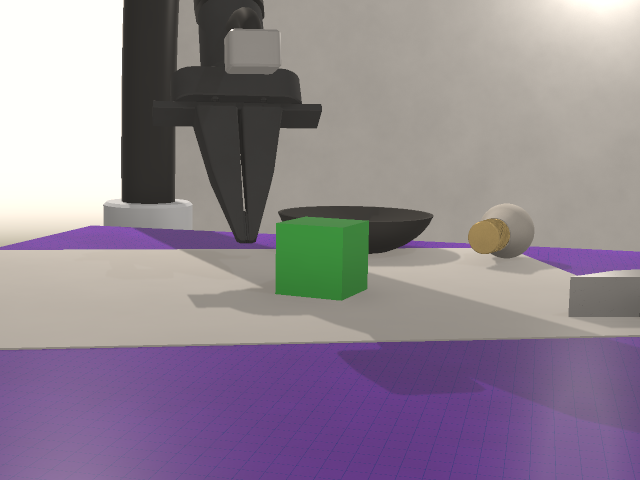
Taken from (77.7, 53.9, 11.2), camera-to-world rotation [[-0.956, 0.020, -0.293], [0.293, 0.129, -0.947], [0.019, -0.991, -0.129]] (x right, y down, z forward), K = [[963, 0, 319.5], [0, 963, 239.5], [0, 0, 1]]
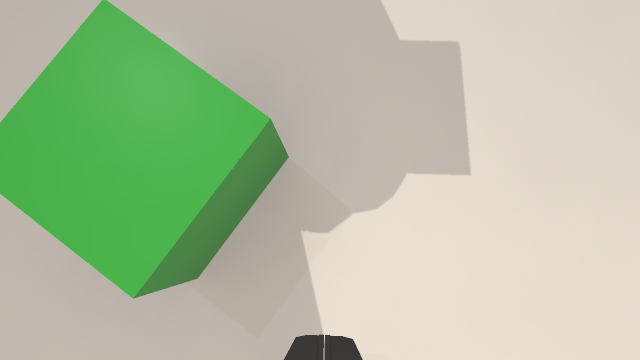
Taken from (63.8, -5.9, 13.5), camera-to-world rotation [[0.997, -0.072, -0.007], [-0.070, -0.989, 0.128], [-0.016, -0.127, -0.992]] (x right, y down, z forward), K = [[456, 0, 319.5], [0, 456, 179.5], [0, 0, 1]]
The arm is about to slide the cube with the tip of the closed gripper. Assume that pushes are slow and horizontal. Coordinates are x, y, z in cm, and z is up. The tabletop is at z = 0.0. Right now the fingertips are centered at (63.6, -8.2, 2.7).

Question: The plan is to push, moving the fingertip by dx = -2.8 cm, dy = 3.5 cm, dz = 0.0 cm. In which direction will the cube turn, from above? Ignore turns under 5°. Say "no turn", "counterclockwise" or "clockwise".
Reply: no turn

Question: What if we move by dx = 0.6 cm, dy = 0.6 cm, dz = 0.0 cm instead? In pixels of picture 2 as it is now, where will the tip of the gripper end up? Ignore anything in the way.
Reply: (348, 311)

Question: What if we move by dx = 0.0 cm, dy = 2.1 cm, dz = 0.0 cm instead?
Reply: (318, 251)
